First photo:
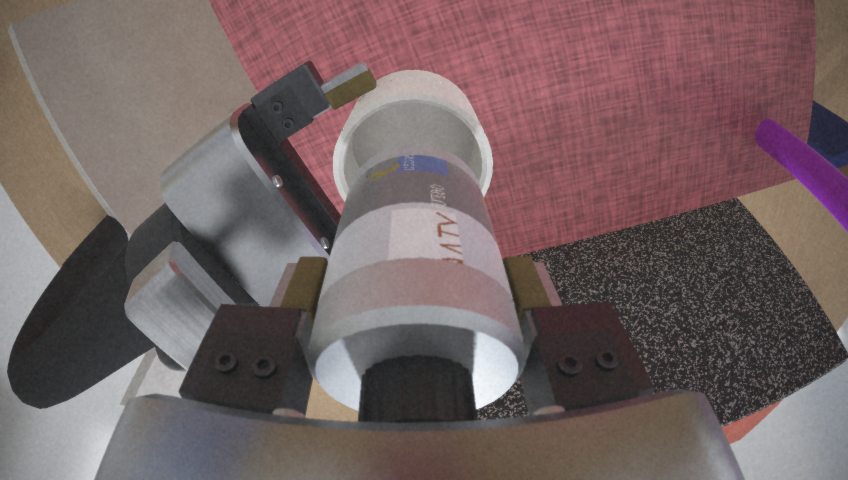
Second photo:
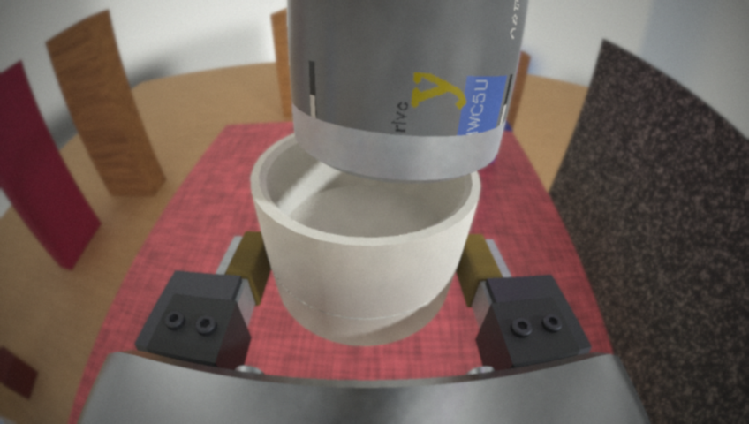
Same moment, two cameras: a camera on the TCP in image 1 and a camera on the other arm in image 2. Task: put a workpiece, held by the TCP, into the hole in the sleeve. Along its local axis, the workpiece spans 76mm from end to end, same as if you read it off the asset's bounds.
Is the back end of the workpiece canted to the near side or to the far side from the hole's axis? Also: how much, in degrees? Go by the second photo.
0.0°

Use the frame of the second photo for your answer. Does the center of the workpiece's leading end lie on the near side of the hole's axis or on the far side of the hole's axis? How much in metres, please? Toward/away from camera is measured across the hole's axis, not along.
near side, 0.0018 m

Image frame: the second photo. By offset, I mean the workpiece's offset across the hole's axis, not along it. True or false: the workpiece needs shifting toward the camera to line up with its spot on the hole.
False

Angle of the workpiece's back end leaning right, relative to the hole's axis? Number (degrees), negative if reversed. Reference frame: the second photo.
0.0

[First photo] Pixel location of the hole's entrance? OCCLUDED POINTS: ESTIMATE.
(412, 171)

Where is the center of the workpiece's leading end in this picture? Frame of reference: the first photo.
(414, 203)

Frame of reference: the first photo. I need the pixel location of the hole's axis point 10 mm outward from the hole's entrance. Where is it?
(412, 186)

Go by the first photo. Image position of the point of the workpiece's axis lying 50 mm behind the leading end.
(416, 326)

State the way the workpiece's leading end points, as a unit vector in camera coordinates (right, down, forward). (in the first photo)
[-0.03, -0.63, 0.78]

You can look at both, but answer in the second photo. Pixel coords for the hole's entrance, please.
(366, 163)

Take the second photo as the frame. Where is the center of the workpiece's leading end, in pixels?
(396, 133)

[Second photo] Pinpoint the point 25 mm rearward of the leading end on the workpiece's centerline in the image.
(405, 19)

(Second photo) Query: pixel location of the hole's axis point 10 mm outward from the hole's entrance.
(367, 125)

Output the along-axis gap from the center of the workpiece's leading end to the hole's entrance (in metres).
0.0093 m

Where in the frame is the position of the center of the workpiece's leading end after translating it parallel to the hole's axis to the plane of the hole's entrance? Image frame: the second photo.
(393, 169)

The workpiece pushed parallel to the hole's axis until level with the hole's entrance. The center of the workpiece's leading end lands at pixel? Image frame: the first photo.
(414, 188)
